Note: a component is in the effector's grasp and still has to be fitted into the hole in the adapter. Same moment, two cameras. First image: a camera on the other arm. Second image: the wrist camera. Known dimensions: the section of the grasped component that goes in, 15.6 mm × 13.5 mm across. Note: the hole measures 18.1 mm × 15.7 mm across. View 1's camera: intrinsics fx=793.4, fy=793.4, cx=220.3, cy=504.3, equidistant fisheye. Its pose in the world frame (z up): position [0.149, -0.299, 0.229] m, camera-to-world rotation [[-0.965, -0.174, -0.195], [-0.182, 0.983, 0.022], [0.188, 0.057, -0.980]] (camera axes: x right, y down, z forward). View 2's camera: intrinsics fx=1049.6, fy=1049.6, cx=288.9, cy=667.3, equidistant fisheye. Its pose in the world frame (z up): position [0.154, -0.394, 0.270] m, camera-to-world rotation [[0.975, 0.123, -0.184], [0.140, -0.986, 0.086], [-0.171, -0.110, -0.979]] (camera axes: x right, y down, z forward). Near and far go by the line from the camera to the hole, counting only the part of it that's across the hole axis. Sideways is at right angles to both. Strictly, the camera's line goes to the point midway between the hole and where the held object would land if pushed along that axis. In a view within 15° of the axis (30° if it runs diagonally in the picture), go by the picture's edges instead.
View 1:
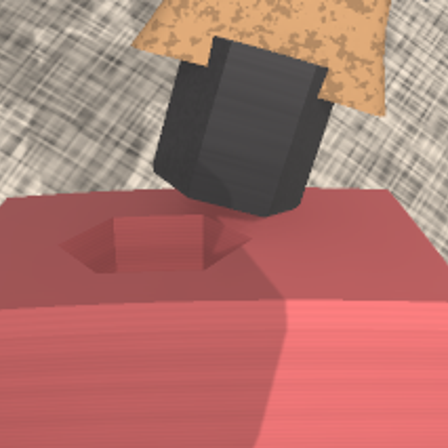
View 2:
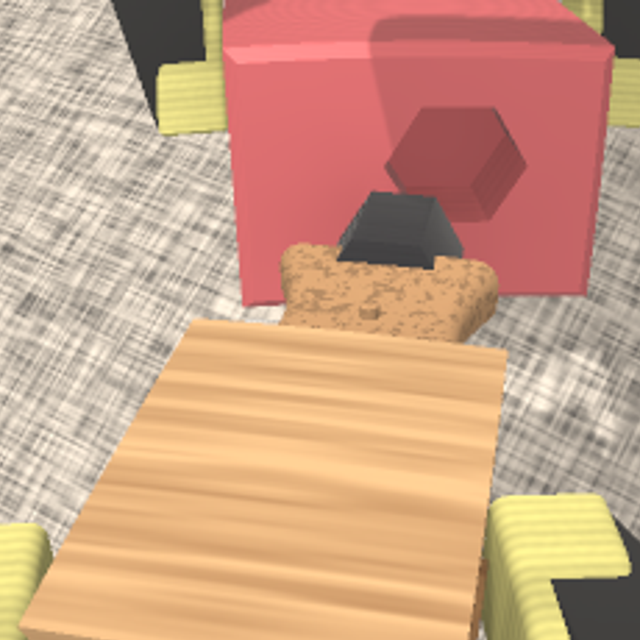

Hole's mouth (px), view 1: (154, 240)
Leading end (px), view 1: (225, 190)
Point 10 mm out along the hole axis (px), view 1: (150, 136)
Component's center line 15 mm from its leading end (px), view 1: (267, 51)
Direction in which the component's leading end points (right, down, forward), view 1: [-0.27, 0.76, 0.59]
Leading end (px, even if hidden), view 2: (402, 239)
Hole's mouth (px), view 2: (456, 166)
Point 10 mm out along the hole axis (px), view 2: (472, 196)
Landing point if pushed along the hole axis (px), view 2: (400, 232)
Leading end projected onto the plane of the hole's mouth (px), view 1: (225, 210)
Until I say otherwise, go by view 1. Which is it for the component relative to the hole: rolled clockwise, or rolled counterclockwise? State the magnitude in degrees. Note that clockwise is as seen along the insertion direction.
Clockwise, 1 deg
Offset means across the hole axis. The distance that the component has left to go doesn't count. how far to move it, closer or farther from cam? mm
closer, 9.1 mm
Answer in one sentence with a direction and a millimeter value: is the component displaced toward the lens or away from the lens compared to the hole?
It is displaced 9.1 mm away from the lens.
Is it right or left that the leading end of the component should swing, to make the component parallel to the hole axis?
Right
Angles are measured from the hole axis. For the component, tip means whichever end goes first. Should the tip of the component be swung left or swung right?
It should be swung right.
